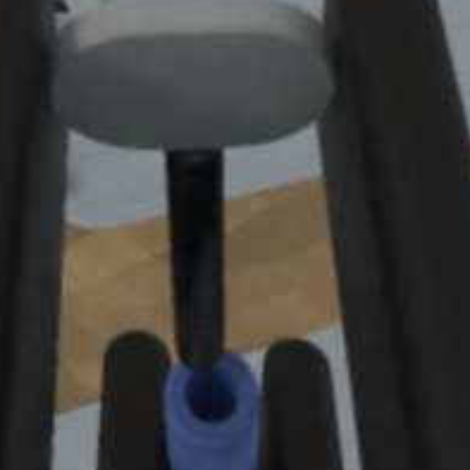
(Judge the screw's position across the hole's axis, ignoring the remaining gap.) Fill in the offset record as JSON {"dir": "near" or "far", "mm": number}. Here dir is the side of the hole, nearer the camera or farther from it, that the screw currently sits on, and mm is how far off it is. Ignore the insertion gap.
{"dir": "far", "mm": 2.3}
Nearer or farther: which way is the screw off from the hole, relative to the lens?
Farther
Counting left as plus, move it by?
-0.8 mm
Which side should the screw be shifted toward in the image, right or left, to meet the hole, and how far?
Right, 0.8 mm
